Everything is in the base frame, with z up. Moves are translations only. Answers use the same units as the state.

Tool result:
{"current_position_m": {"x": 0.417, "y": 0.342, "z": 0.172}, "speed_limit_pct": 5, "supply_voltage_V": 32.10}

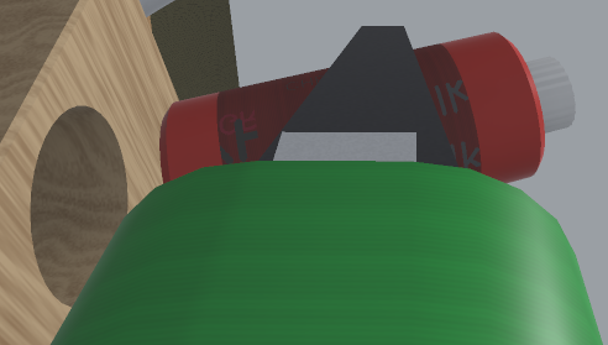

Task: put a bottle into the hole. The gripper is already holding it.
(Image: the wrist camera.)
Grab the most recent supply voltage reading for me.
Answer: 32.10 V
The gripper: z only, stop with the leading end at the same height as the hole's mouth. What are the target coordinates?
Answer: {"x": 0.417, "y": 0.342, "z": 0.153}
